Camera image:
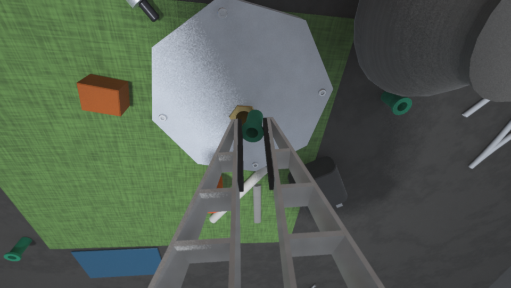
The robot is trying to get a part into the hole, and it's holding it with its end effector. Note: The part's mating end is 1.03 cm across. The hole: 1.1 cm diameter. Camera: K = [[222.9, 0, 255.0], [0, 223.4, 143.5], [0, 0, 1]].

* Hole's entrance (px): (243, 117)
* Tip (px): (255, 116)
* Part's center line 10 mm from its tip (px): (253, 124)
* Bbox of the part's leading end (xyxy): [247, 109, 263, 123]
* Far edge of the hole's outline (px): (244, 124)
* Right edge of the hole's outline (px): (251, 116)
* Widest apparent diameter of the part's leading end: 16 px
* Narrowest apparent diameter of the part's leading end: 14 px
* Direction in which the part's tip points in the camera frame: [0.10, -0.59, 0.80]
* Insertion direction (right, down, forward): [-0.09, -0.58, 0.81]
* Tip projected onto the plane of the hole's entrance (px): (254, 110)
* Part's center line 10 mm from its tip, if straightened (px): (256, 124)
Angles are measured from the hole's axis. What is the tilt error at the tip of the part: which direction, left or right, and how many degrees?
Right, 11°
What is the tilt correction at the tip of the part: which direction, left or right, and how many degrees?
Left, 11°
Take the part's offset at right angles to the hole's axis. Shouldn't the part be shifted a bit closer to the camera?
No
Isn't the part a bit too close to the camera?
Yes
